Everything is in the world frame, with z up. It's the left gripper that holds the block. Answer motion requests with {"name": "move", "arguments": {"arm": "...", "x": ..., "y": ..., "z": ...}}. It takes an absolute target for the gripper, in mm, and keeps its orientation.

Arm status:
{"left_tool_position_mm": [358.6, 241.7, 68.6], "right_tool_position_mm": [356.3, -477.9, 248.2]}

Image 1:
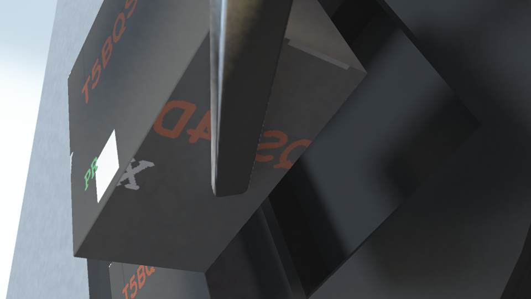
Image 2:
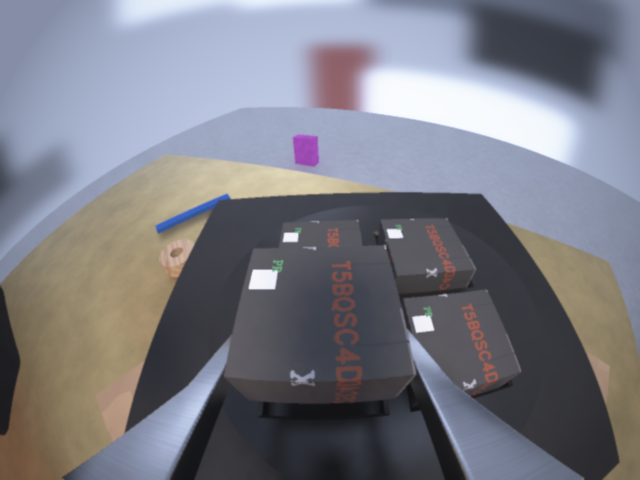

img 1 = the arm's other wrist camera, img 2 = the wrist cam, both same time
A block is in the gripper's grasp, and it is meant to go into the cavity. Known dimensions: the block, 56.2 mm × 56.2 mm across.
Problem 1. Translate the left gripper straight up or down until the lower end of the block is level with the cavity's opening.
{"name": "move", "arguments": {"arm": "left", "x": 358.6, "y": 241.7, "z": 41.2}}

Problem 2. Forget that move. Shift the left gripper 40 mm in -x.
{"name": "move", "arguments": {"arm": "left", "x": 318.6, "y": 241.7, "z": 68.6}}
